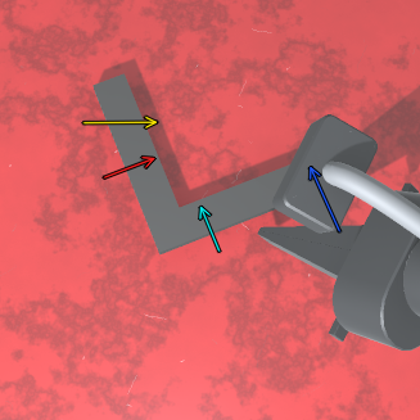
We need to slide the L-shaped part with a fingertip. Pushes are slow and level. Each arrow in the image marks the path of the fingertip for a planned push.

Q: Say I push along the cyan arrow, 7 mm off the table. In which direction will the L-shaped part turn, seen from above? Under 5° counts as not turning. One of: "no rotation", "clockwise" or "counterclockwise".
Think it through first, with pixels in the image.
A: The push goes from (219, 251) to (201, 207).
In the image, it goes mostly up.
The center of mass is at (188, 178).
The push's line passes through the center of mass.
Pushing up, through the center of mass, slides it with almost no turn.
Answer: no rotation
